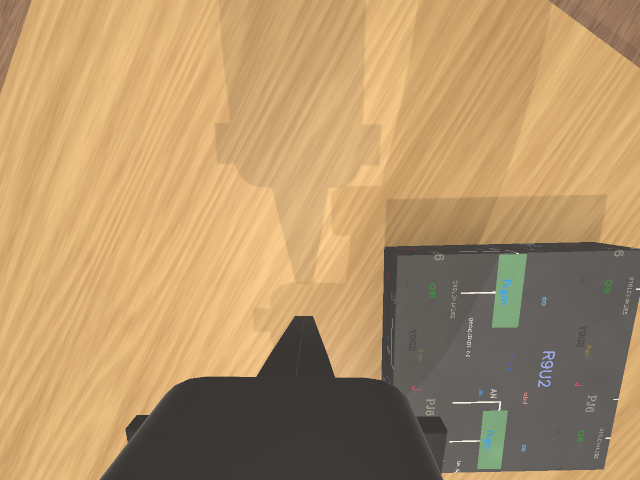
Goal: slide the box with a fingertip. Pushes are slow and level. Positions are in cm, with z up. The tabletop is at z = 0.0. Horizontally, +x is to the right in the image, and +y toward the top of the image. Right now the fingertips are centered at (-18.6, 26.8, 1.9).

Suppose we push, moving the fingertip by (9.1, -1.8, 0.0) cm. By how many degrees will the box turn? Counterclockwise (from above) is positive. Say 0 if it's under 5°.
0

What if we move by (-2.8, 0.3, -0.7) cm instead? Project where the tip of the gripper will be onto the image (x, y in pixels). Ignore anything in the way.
(265, 310)
